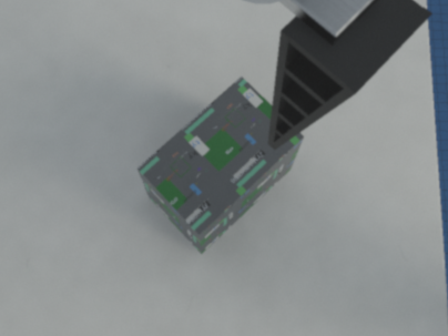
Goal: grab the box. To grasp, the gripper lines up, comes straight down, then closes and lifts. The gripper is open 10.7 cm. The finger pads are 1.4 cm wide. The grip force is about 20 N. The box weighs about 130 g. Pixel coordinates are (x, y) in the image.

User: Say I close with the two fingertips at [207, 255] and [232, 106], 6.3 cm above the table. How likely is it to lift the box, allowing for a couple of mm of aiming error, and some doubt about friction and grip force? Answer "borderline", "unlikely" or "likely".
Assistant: unlikely
